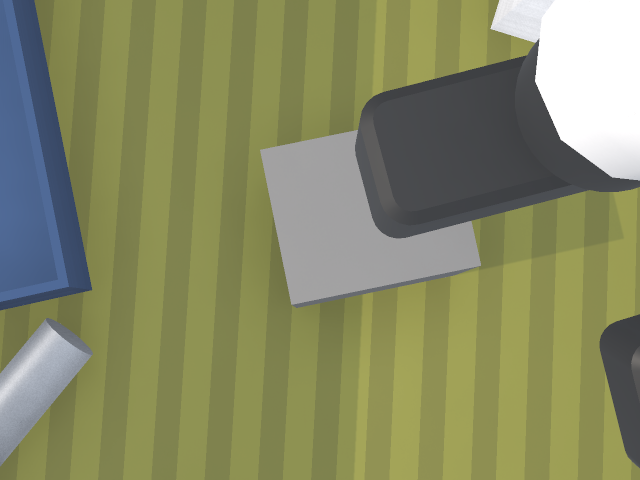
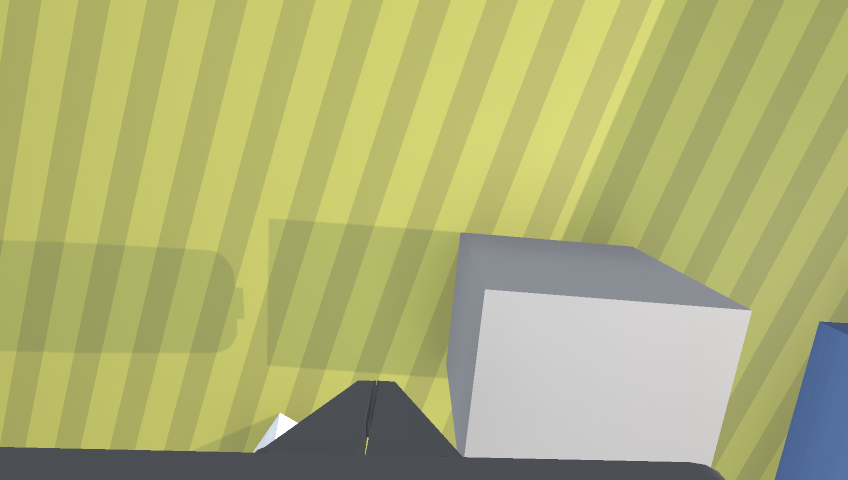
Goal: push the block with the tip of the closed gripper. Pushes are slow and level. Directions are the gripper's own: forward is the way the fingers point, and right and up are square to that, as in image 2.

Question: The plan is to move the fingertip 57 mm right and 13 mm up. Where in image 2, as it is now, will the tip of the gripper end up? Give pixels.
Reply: [561, 354]

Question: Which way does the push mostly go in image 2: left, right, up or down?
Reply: right

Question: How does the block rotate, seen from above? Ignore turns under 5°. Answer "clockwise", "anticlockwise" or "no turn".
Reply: clockwise
